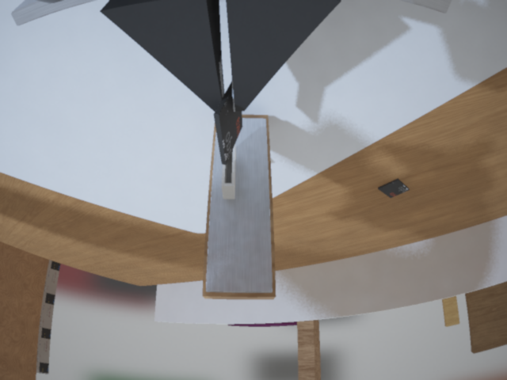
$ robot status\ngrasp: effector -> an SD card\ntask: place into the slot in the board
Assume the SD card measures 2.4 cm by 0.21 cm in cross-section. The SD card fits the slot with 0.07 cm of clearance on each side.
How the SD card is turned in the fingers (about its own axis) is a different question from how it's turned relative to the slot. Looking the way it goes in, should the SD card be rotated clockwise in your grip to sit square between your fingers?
No

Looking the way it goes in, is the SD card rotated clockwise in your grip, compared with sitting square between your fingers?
Yes

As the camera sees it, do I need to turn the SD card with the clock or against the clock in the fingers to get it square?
against

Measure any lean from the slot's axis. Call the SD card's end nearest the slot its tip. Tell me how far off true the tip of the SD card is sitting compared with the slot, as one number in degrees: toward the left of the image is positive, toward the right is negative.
-2.5°

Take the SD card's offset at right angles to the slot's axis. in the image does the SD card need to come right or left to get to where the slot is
left

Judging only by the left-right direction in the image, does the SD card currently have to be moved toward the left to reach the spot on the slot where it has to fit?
Yes

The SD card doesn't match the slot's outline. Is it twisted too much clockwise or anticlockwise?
clockwise

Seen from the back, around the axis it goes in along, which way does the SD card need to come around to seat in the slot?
Counterclockwise

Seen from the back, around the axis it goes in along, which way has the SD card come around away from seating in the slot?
Clockwise
